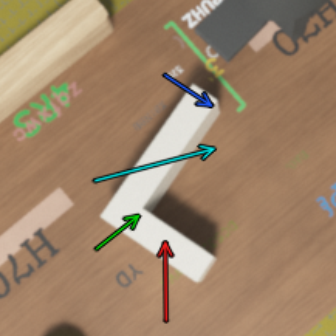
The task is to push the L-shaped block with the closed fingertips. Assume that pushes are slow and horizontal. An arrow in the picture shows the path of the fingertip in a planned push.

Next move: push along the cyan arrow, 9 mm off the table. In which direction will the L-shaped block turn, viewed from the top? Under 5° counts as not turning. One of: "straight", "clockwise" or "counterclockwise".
clockwise
